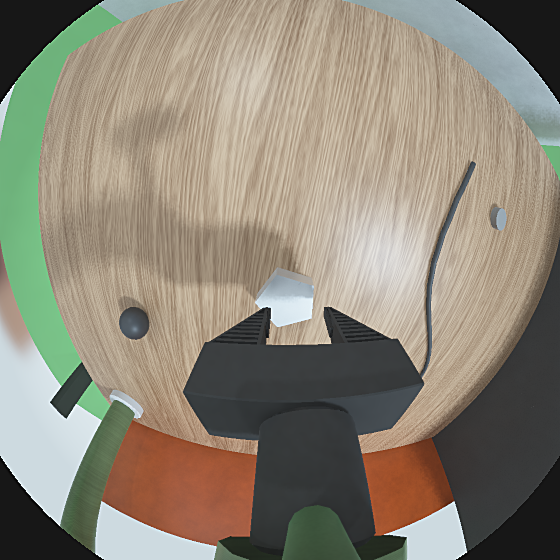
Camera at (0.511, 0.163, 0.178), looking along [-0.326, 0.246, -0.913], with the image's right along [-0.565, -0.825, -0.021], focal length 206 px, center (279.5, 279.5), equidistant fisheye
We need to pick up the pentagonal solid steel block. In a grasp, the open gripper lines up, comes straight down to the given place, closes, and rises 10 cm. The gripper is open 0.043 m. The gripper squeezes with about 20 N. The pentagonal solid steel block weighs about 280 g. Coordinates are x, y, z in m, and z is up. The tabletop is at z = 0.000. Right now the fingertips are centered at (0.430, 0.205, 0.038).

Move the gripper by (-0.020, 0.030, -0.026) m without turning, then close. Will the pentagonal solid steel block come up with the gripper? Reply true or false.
false

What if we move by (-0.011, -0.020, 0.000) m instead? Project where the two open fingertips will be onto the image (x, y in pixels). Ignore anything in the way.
(299, 309) and (350, 308)
